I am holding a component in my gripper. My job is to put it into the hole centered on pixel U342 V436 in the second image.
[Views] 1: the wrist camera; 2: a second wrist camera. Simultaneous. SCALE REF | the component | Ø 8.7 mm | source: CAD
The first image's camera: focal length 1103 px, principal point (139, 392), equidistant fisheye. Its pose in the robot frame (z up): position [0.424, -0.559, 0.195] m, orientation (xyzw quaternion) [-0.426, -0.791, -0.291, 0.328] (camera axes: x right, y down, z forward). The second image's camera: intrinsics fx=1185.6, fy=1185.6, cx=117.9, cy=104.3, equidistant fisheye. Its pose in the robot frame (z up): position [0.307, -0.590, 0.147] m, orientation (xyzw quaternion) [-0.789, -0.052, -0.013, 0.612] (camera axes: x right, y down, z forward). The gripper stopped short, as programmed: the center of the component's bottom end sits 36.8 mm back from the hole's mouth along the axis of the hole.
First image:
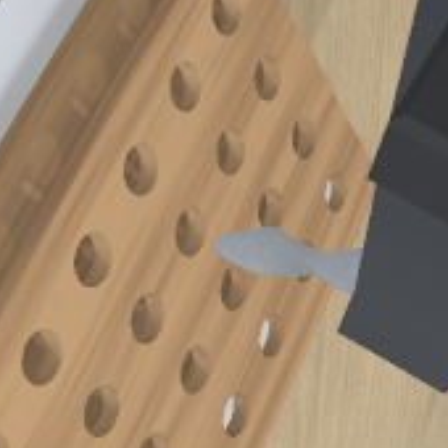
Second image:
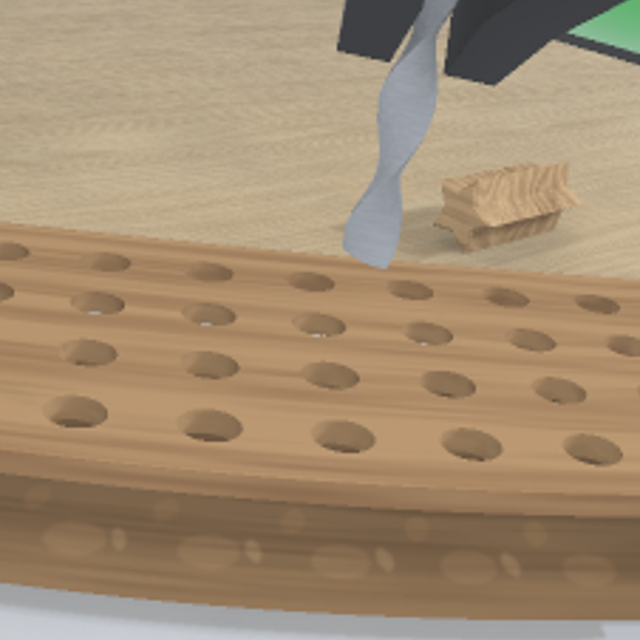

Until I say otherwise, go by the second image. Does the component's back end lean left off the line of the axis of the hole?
no

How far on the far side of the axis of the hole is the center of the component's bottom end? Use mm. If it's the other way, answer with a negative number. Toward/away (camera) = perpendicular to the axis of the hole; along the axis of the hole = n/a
-9

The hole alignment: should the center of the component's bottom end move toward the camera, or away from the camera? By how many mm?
9 mm away
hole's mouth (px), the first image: (93, 259)
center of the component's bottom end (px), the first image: (229, 242)
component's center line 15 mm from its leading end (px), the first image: (294, 256)
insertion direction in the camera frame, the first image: [-0.77, -0.18, 0.62]
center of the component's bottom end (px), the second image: (365, 257)
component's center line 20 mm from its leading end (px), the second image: (397, 138)
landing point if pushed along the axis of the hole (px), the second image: (329, 458)
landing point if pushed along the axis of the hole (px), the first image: (79, 225)

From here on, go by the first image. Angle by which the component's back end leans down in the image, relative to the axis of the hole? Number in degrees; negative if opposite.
4

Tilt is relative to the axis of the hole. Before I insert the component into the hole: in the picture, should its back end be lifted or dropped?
Lifted
